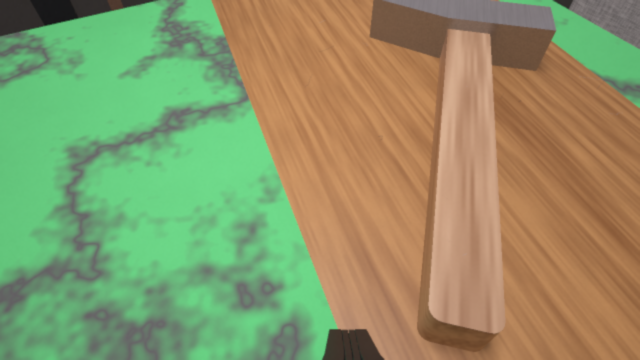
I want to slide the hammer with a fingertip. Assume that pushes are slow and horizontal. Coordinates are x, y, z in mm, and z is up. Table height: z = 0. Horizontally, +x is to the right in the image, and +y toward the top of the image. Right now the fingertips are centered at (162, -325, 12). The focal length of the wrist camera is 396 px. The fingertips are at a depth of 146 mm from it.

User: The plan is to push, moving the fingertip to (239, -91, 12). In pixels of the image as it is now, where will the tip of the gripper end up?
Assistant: (437, 22)

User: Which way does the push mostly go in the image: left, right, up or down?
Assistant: up

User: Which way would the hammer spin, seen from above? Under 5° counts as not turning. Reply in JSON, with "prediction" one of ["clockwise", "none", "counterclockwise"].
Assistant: {"prediction": "clockwise"}
